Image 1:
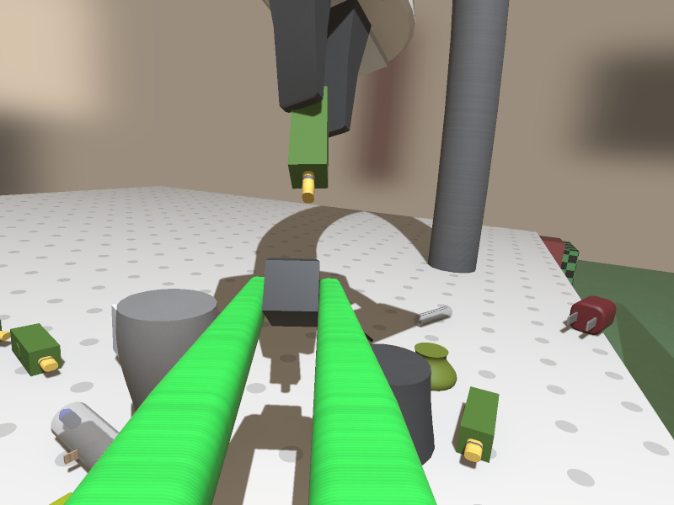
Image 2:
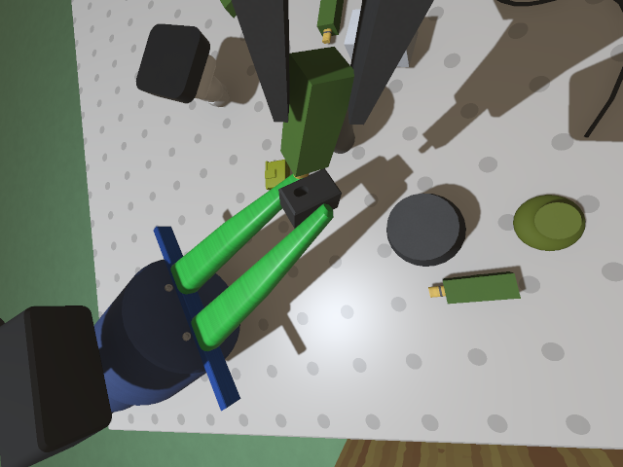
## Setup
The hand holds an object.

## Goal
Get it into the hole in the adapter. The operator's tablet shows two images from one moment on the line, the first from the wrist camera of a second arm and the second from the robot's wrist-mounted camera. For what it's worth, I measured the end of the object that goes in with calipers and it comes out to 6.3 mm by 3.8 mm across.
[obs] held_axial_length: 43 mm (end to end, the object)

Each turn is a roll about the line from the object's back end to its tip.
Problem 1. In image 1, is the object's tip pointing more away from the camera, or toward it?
Toward
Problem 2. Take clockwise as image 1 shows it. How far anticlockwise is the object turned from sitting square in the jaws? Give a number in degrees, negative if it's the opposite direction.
-27
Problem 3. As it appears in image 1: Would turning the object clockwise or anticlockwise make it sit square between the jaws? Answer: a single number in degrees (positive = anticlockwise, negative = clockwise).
27
